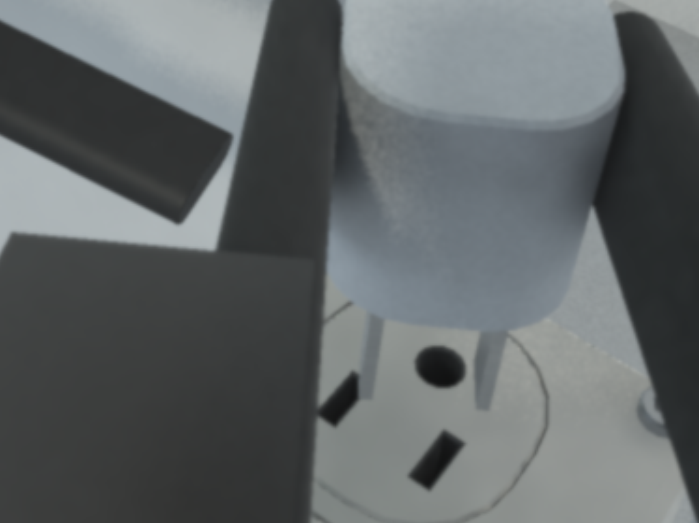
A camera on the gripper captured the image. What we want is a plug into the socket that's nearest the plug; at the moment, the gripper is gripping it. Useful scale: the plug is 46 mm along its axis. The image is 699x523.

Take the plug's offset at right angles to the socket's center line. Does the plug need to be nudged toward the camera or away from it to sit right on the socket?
Toward it
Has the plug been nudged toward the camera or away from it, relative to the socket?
Away from it
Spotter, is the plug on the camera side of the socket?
No
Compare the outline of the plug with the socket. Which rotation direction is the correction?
Clockwise
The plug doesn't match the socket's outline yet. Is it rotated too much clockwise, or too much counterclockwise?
It's rotated too much counterclockwise.
